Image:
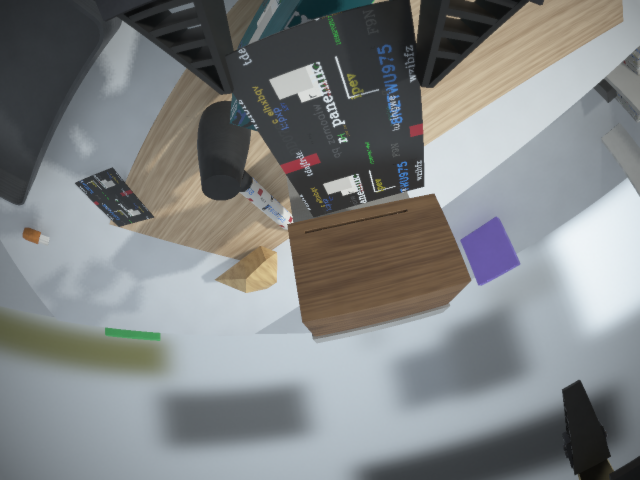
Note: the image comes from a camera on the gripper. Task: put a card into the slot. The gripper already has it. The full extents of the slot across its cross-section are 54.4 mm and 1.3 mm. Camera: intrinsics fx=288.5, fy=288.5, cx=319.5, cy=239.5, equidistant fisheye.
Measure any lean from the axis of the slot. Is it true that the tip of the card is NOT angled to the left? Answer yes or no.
yes
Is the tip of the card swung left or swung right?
It's swung right.
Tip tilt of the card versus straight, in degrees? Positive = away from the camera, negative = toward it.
+3°
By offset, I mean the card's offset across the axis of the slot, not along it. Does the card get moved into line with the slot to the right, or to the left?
left
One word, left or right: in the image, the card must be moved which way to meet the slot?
left
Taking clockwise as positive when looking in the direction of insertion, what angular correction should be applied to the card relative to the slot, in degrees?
-3°
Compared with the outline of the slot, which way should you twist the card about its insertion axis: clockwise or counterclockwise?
Twist it counterclockwise.
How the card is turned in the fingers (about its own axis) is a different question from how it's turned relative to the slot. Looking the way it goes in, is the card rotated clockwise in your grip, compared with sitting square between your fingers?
No
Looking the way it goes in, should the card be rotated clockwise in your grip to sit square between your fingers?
Yes
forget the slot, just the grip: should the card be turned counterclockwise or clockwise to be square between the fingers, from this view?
clockwise
